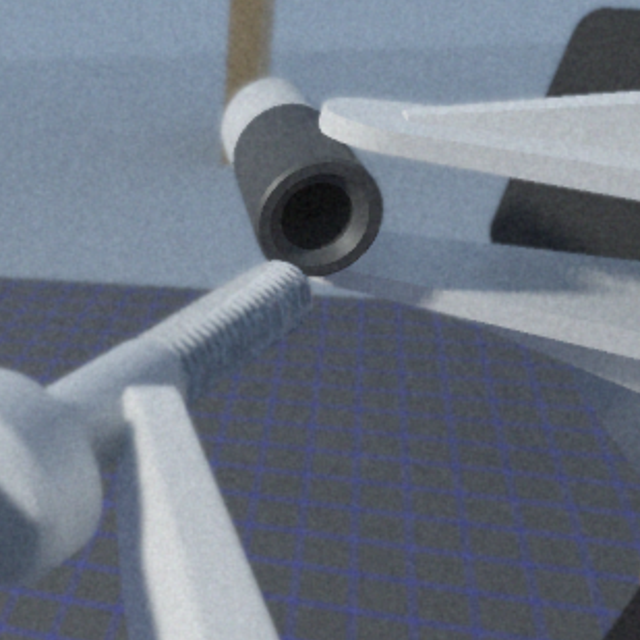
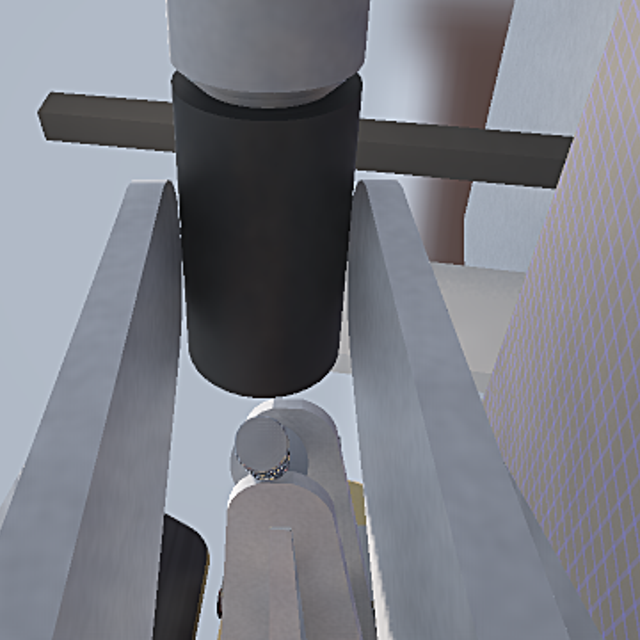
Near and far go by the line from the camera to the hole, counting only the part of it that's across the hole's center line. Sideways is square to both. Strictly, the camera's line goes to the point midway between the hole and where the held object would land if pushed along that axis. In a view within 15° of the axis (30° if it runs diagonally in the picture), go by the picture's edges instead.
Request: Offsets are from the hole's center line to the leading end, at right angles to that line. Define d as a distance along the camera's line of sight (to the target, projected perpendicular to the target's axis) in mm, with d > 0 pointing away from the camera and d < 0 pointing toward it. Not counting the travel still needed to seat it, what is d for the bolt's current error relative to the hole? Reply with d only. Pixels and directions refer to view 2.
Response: 7
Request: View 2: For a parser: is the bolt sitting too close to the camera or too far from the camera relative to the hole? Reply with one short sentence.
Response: It is too far from the camera.
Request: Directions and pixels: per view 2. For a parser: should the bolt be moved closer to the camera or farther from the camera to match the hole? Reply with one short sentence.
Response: It should be moved closer to the camera.
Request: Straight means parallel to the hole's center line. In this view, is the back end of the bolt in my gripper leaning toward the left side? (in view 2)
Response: No
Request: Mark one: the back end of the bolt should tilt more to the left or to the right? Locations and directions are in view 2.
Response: left
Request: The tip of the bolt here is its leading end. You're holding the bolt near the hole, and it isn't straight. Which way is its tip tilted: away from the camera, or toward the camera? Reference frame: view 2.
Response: toward
